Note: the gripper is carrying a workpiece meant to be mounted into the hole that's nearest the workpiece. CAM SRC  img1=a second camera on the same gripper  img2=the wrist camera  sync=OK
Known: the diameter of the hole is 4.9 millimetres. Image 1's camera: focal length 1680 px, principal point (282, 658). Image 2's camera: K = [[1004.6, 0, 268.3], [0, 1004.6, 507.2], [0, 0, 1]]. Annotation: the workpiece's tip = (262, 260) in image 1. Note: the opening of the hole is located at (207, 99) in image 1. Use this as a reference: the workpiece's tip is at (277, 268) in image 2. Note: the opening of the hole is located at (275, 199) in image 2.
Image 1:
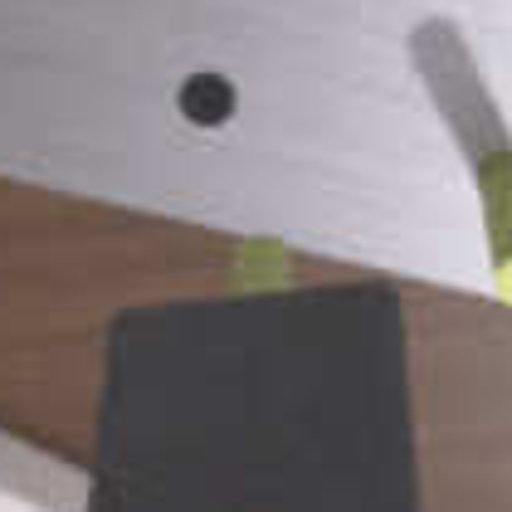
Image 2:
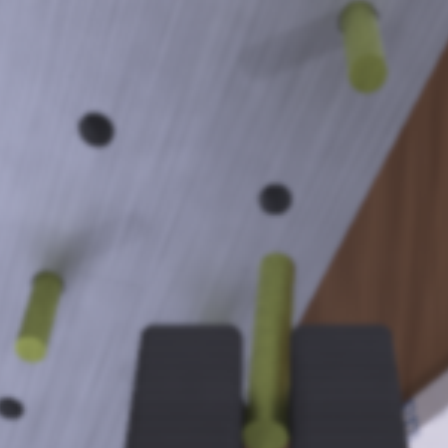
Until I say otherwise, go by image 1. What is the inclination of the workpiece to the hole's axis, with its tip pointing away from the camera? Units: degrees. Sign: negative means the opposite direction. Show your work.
Tip at (262, 260)
10 mm back along its center line: (260, 336)
If it were straight, that would be at (262, 342)
The difference has a component of 5.9 px nearer to the camera
At about 12.62 px/mm, that's 5.9 / 12.62 = 0.5 mm
Its back end leans asin(0.5 / 10) = 3° that way, so its tip points further from the camera
So: 3

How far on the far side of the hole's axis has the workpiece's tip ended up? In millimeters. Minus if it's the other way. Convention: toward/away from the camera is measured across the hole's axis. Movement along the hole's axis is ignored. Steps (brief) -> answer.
Image 1: tip at (262, 260), hole at (207, 99)
Image 2: tip at (277, 268), hole at (275, 199)
Let g be the gap along the axis, d the offset away from image 1's camera, and s the offset to the right in image 1
s ≈ 4.6 mm
In image 1 it looks 10.5 mm out along the axis: 0.45 g + 0.89 d - 0.03 s = 10.5
In image 2 it looks 0.1 mm across the axis (right is positive): 0.98 d + 0.2 s = 0.1
Solving: g = 25.3 mm, d = -0.8 mm
So: -0.8

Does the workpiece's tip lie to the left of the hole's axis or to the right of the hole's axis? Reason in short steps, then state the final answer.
Tip at (262, 260), hole at (207, 99)
Gap along the axis ≈ 25.4 mm
Pushed straight in, it lands at (264, 92)
Its miss has a component of 56.8 px to the right
Scale that way ≈ 12.26 px/mm
Offset = 56.8 / 12.26 = 4.6 mm
So: right
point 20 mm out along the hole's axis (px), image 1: (199, 229)
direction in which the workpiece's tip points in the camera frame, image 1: [0.01, -0.67, 0.74]
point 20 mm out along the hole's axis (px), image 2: (276, 278)
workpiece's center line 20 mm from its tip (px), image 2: (269, 372)
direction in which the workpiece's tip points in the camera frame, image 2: [0.04, -0.71, 0.70]
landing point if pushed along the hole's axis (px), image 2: (275, 167)
